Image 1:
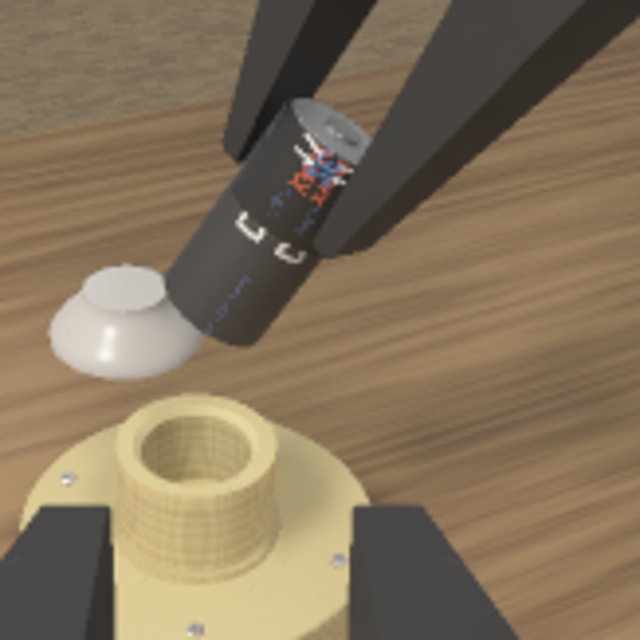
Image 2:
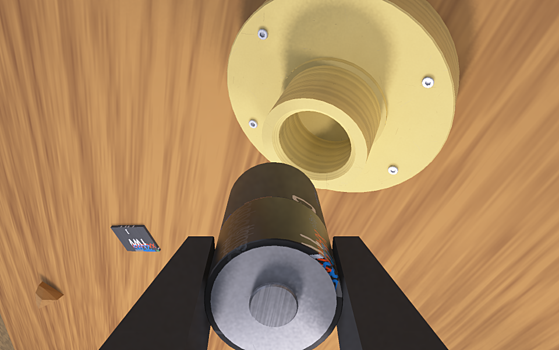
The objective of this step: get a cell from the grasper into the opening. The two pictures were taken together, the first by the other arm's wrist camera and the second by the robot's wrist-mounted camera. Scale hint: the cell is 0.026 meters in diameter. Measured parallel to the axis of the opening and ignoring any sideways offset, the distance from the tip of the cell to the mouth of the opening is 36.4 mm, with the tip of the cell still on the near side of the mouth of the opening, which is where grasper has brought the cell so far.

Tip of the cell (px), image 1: (212, 307)
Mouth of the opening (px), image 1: (196, 443)
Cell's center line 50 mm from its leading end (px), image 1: (340, 134)
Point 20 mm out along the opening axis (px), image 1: (197, 375)
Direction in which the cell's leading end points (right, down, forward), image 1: [-0.54, 0.70, 0.47]
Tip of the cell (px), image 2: (273, 205)
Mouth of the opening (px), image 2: (312, 146)
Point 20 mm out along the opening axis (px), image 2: (294, 182)
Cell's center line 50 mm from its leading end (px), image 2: (273, 303)
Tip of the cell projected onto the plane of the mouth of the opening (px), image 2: (311, 134)
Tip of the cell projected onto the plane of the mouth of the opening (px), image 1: (209, 433)
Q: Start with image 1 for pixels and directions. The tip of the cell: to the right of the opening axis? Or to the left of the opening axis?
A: Right
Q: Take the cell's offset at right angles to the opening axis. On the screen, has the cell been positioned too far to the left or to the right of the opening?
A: It has been positioned too far to the right.
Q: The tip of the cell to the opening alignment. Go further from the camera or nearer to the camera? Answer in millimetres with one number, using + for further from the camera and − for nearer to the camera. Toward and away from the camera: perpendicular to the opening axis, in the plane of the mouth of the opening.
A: -4
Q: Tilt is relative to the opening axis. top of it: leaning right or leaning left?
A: right
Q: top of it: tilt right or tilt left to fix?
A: left
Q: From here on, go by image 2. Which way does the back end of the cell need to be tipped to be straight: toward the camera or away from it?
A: The back end needs to be tipped away from the camera.
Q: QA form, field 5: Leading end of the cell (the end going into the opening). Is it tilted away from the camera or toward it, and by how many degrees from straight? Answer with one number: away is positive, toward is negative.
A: 29°
